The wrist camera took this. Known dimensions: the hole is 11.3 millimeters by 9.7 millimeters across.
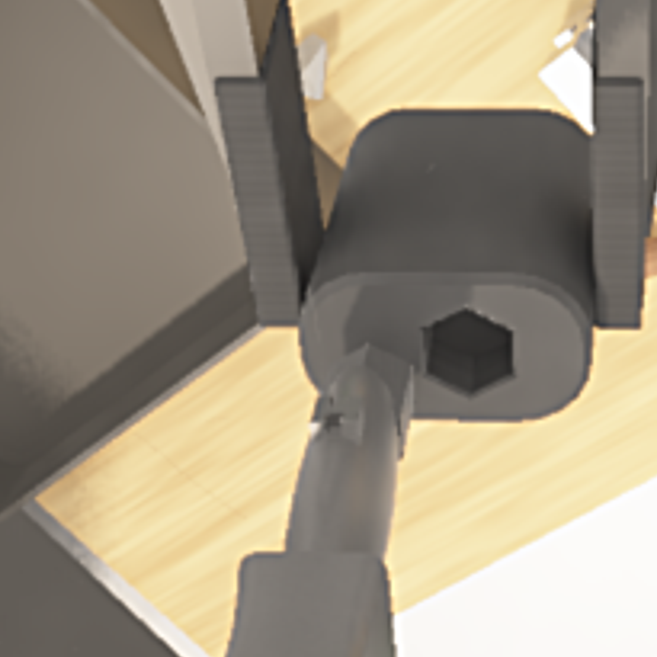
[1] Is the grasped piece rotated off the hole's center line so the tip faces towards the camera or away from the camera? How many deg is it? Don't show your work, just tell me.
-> 0 deg

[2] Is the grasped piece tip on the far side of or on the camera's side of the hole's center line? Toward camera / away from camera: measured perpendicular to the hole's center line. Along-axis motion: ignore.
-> Far side

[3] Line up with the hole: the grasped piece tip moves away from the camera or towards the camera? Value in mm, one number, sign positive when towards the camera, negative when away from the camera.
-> 4
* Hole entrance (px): [468, 353]
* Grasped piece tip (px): [372, 381]
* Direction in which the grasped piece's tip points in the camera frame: [0.04, -0.60, 0.80]
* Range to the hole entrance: 20.3 cm
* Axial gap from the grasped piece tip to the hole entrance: 3 mm
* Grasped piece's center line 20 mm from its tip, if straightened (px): [347, 493]
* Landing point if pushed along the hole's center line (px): [376, 367]
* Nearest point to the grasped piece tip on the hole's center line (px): [465, 367]
